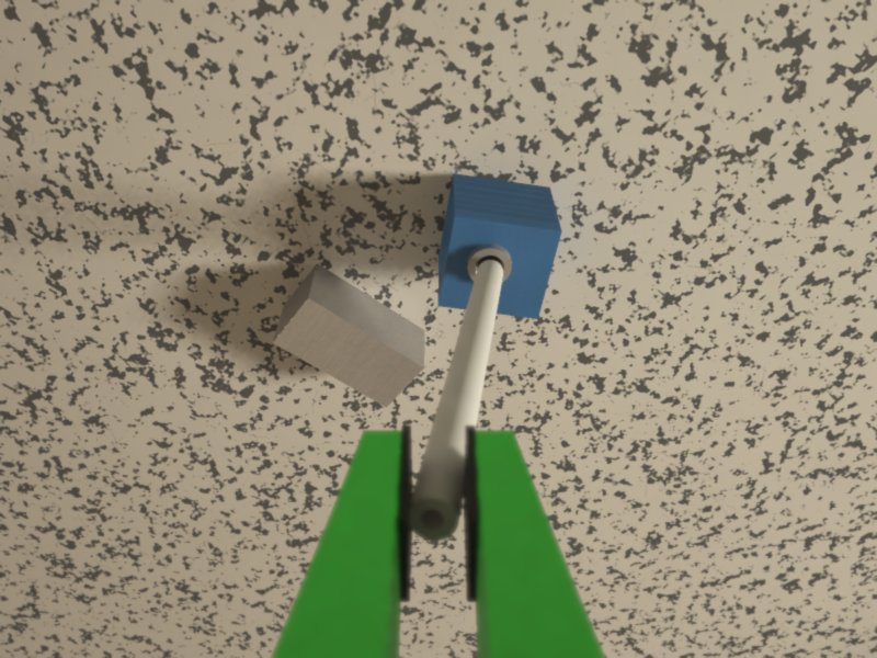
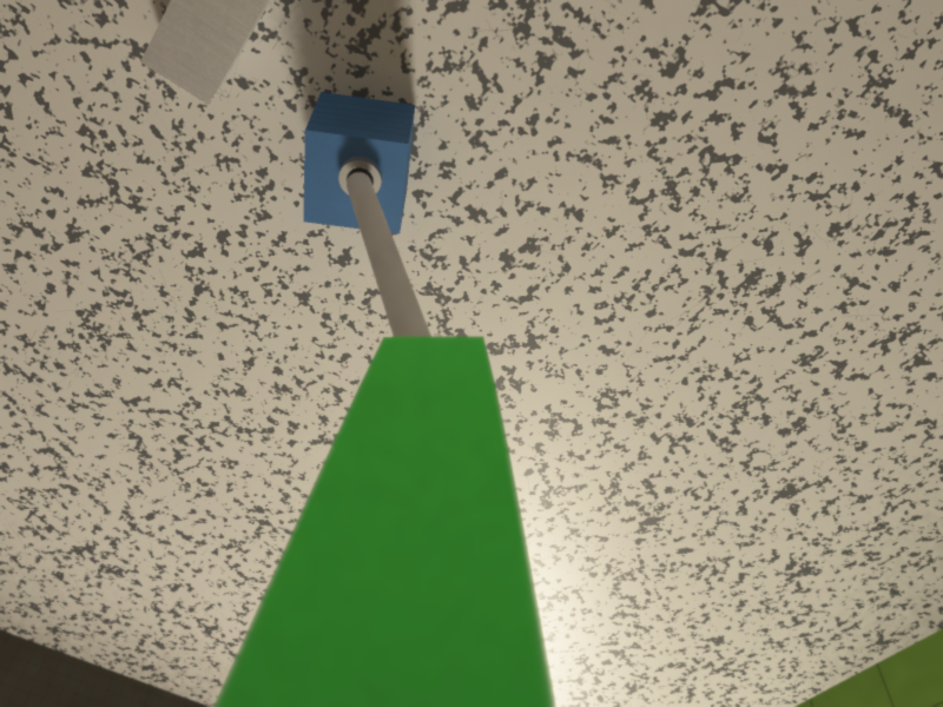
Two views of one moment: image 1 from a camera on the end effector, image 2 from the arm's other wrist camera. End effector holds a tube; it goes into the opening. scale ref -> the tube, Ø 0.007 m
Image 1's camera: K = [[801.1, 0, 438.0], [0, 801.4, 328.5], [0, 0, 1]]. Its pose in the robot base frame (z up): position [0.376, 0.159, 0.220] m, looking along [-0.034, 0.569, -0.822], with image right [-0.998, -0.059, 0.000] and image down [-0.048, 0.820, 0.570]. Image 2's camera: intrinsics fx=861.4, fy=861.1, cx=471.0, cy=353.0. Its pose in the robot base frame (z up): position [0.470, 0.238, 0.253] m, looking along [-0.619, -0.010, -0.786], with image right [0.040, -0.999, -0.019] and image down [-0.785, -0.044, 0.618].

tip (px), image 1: [490, 272]
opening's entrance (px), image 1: [489, 267]
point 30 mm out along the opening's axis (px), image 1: [496, 330]
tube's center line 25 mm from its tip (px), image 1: [483, 301]
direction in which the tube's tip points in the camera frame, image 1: [0.13, -0.35, 0.93]
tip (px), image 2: [358, 184]
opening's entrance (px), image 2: [359, 180]
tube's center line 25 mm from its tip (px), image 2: [370, 216]
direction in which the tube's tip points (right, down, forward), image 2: [-0.23, -0.49, 0.84]
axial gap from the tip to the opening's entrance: 0.0025 m
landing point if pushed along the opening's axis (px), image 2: [360, 180]
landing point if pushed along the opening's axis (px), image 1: [489, 267]

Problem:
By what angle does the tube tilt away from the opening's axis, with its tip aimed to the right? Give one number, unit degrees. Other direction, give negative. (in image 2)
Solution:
-11

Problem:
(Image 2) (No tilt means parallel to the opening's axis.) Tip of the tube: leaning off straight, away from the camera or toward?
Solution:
Away

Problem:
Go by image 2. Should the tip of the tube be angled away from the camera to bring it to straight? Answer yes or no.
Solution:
no

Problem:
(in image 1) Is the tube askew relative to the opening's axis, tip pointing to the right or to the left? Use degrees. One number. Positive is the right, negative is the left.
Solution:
+5

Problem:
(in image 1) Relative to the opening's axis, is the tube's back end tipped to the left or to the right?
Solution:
left
